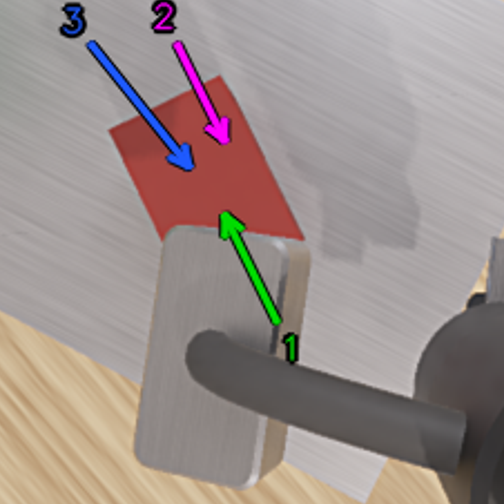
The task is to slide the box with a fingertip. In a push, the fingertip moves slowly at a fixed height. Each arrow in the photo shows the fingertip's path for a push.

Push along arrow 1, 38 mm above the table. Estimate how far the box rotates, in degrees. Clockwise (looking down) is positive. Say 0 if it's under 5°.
0
